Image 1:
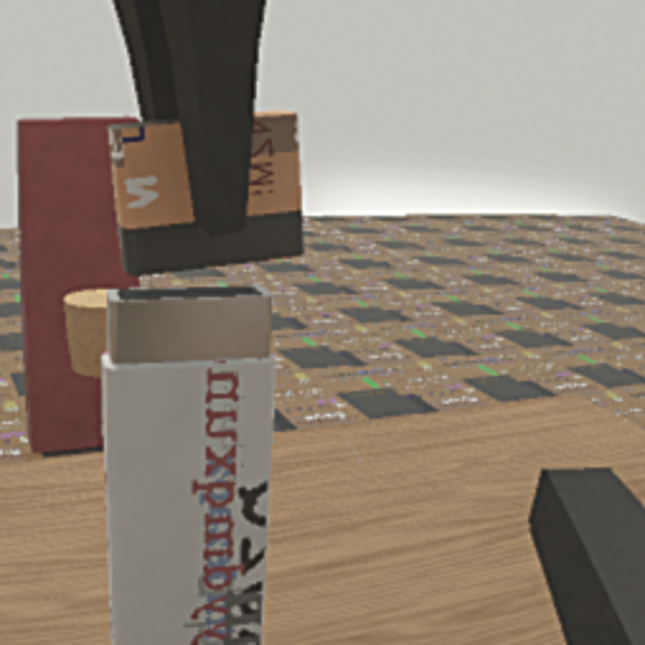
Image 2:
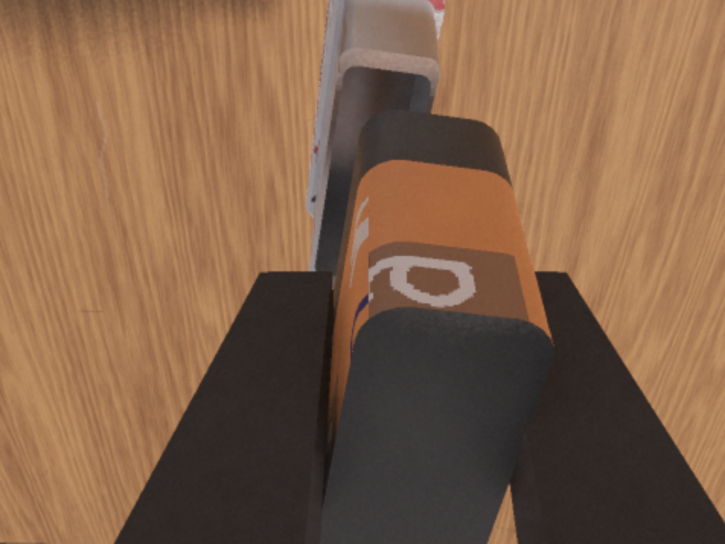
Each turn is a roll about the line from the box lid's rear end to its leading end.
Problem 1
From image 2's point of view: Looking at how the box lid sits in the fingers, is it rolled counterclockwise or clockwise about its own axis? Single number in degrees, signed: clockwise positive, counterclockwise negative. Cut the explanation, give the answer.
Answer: 9
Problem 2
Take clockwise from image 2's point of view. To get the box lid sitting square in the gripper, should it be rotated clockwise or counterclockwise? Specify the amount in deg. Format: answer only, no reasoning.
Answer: Counterclockwise, 9°
